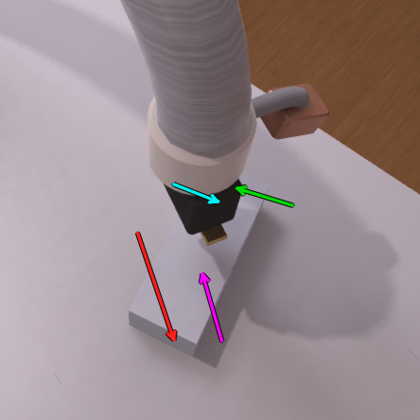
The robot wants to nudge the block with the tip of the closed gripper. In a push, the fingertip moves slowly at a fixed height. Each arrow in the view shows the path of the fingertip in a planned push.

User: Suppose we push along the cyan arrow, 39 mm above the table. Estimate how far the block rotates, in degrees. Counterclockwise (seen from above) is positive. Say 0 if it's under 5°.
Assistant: -18
